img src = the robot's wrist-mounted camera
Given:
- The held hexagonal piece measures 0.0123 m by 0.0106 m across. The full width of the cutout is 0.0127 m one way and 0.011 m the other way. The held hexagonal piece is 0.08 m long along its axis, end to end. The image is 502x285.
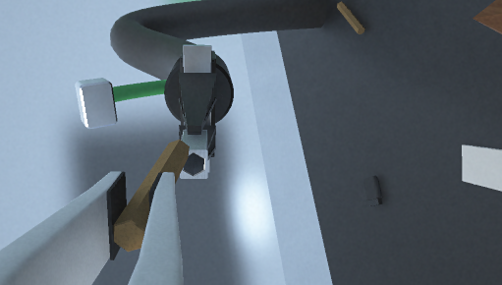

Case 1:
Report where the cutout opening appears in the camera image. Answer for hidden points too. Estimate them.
[193, 164]

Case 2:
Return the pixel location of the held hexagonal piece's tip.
[178, 150]

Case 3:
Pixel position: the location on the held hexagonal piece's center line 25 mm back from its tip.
[167, 169]

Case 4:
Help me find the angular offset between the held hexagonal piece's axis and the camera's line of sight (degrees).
24

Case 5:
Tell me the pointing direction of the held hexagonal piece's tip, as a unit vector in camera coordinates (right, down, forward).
[0.09, -0.33, 0.94]

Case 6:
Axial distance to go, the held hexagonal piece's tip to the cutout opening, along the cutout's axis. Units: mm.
3 mm

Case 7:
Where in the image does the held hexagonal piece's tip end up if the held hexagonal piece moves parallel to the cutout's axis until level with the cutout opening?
[179, 147]

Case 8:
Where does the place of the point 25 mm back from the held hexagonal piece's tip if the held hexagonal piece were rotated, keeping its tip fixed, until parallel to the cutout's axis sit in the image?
[174, 169]

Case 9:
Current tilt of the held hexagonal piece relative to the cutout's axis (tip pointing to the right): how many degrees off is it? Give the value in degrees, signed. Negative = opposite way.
8

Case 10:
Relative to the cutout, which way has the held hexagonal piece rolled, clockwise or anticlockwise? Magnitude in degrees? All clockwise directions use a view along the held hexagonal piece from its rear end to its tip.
8° clockwise

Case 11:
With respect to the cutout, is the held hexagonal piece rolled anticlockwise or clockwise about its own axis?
clockwise

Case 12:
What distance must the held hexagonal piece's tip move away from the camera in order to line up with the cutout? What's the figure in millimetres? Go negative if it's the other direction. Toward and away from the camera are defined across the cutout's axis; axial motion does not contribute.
8
